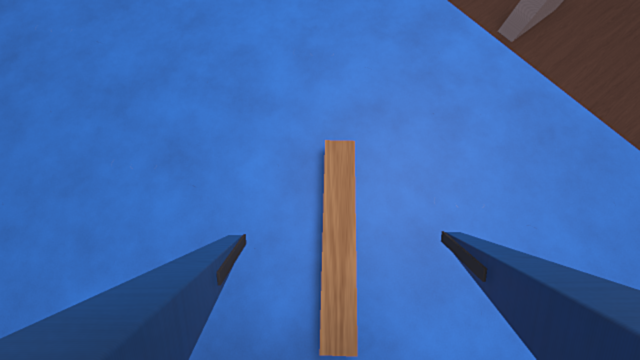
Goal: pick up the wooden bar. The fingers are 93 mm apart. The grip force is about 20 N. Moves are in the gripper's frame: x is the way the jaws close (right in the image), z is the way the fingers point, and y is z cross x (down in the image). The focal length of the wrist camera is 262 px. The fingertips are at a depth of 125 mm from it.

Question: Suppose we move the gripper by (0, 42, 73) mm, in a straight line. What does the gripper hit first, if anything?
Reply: Nothing
